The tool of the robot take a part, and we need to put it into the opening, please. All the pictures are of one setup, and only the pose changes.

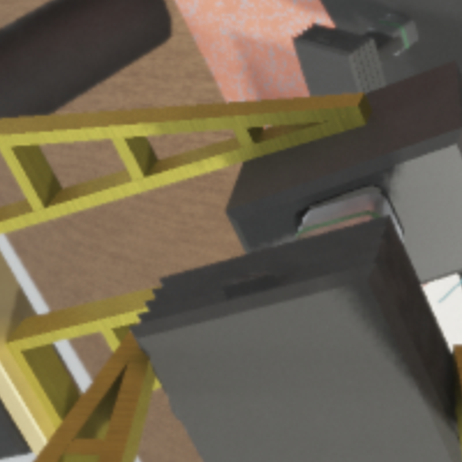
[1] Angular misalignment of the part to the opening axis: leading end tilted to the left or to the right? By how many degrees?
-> 6° right
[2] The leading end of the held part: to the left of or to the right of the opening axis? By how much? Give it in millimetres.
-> 1 mm right

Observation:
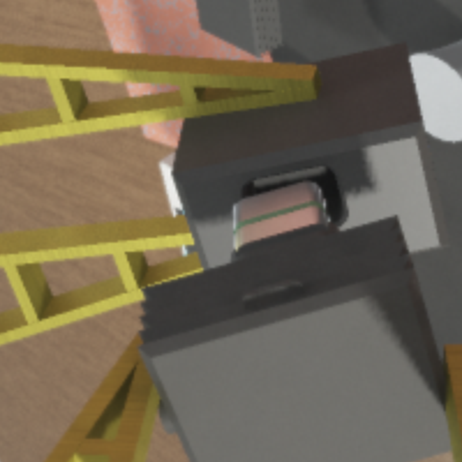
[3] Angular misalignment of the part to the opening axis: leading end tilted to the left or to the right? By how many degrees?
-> 6° left
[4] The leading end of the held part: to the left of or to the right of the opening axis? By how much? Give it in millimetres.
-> 3 mm left
